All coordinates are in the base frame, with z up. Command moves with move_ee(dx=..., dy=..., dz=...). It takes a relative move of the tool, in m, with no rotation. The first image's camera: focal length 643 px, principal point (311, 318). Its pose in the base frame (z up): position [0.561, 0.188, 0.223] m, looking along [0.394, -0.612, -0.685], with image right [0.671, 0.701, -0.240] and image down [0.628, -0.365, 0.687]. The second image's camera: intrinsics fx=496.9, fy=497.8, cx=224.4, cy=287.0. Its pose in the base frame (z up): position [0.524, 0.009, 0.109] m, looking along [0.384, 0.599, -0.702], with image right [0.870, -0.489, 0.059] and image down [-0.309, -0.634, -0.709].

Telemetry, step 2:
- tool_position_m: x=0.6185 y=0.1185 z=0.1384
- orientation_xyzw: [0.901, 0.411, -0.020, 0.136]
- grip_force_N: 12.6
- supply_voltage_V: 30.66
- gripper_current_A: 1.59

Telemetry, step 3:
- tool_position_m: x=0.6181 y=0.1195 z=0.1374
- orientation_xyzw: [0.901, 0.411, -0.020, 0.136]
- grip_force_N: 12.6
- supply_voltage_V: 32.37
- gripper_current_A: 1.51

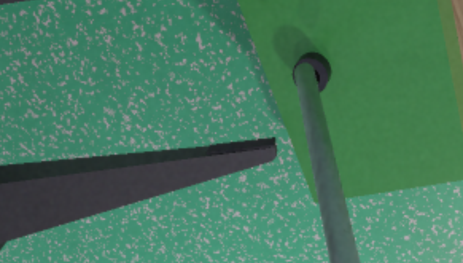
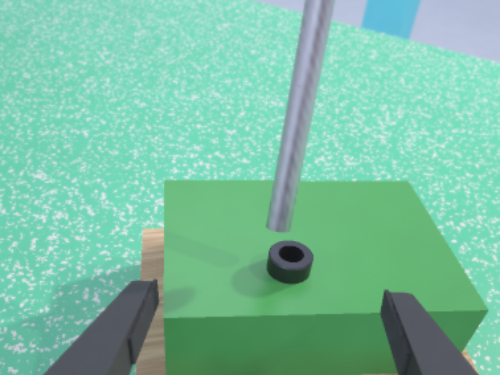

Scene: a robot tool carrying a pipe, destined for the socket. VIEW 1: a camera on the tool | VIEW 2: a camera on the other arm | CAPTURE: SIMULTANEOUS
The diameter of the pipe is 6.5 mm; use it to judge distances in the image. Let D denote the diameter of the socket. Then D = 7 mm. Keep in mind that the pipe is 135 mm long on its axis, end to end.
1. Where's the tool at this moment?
x=0.6181 y=0.1195 z=0.1374

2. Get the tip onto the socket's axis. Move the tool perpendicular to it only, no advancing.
move_ee(dx=0.0033, dy=-0.0033, dz=0.0000)
